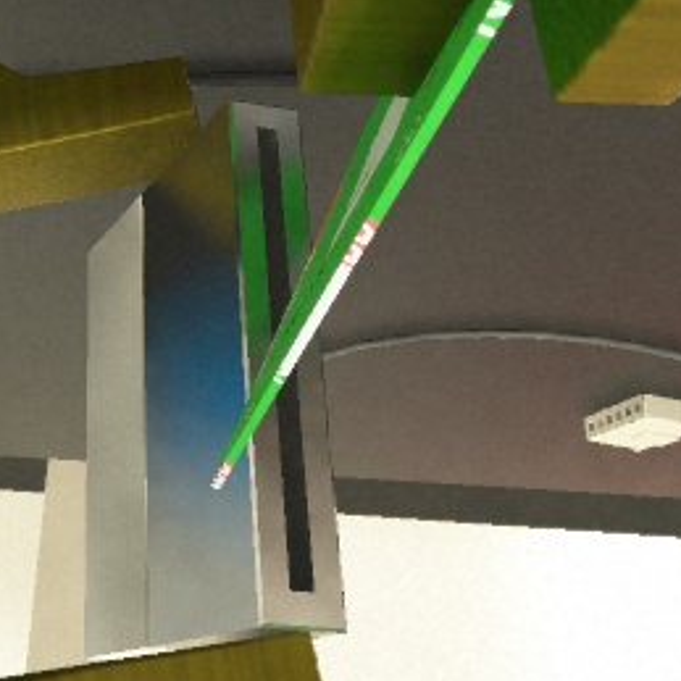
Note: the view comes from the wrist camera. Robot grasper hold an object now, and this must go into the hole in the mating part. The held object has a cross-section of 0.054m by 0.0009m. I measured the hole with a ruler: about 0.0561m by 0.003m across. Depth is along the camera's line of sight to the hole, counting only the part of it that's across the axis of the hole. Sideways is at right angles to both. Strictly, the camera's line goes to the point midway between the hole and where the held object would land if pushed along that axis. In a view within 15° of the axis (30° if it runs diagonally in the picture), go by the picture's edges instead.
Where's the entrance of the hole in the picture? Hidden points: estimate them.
(282, 336)
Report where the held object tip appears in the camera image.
(299, 290)
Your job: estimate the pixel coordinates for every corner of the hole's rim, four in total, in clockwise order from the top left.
(256, 126), (277, 129), (314, 592), (289, 590)
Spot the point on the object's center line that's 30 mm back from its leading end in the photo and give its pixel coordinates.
(368, 163)
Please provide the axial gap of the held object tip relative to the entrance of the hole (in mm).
3 mm
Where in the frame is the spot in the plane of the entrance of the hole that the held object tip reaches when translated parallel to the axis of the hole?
(288, 297)
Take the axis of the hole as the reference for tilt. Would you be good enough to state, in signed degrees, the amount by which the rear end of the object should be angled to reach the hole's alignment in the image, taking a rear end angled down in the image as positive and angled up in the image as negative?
+12°
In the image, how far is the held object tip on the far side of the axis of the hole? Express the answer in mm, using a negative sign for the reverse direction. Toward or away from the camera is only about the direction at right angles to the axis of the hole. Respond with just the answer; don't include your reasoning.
4
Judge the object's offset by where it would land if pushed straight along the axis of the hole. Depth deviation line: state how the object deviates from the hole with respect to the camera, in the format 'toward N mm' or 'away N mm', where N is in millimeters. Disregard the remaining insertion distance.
away 4 mm
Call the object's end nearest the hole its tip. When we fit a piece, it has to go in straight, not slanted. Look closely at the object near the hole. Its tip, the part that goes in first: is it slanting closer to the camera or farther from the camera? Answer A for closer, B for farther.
B
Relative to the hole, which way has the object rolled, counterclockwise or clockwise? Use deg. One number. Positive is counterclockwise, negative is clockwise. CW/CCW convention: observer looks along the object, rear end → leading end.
-28
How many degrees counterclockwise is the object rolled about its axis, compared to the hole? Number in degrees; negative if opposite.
-28
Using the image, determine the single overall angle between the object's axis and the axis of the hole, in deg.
13 degrees
